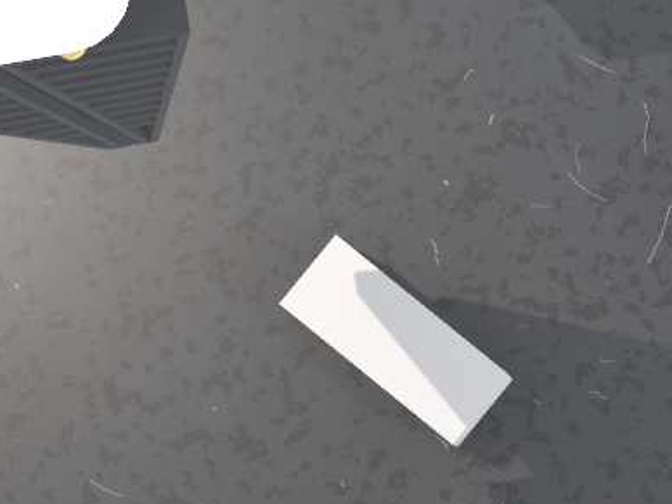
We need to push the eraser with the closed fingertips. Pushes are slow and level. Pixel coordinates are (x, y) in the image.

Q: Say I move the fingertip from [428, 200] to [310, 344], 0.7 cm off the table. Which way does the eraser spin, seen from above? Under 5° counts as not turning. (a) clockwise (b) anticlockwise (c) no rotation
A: b
